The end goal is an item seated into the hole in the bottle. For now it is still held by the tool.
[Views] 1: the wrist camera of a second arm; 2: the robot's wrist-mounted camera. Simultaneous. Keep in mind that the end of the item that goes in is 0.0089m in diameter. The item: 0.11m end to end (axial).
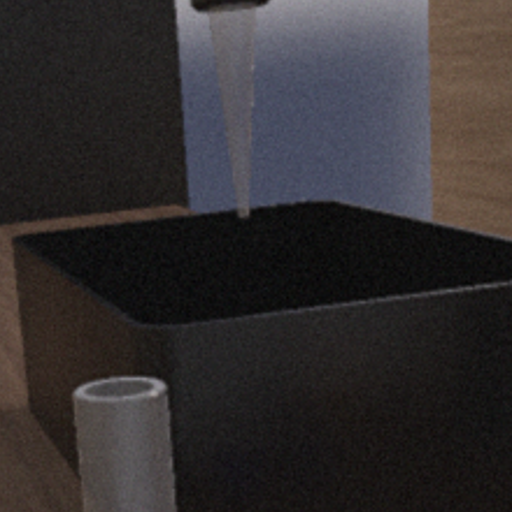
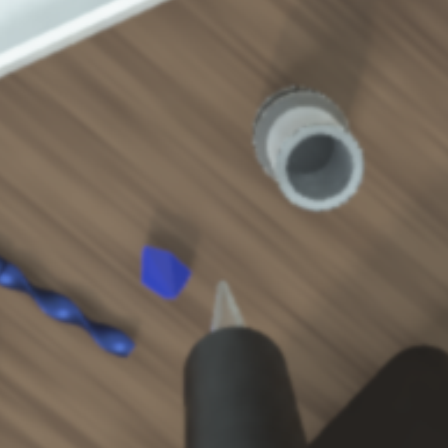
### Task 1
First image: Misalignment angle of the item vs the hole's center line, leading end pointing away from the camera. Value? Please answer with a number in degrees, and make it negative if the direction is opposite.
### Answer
-5
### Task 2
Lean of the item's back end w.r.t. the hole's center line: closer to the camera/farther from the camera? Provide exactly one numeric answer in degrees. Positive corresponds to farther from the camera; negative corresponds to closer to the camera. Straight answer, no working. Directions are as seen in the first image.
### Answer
5
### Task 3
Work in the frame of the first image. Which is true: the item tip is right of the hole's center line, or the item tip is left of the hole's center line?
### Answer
Right
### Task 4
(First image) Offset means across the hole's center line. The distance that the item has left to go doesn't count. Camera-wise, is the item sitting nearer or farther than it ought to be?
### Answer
farther
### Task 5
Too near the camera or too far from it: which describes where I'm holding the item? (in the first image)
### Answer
Too far from it.
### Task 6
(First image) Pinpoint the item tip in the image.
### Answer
(243, 217)
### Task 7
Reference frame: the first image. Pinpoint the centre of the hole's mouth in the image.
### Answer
(119, 388)
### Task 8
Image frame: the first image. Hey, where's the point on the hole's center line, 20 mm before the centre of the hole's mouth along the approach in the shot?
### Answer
(111, 291)
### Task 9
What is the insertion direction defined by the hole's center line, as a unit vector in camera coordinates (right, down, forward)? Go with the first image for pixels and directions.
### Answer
[0.10, 0.96, 0.28]
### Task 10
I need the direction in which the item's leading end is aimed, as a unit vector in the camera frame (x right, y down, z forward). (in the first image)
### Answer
[0.09, 0.98, 0.19]
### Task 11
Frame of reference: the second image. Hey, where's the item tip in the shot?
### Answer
(222, 285)
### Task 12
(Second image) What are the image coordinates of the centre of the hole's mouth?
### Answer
(319, 167)
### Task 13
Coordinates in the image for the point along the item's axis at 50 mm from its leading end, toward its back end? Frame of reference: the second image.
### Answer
(238, 401)
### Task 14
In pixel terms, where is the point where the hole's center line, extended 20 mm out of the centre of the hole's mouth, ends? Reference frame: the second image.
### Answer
(328, 181)
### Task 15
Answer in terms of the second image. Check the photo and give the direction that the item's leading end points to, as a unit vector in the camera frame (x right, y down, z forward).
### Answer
[0.03, -0.34, 0.94]
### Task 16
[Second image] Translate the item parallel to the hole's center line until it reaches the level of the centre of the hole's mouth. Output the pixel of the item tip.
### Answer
(223, 248)
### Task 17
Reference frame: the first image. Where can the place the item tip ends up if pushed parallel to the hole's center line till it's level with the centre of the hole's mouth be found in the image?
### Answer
(252, 375)
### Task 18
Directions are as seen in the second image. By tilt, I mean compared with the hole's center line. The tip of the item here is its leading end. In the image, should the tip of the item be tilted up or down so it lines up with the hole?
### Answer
down
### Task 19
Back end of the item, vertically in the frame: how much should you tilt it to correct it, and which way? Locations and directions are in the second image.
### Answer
4°, up
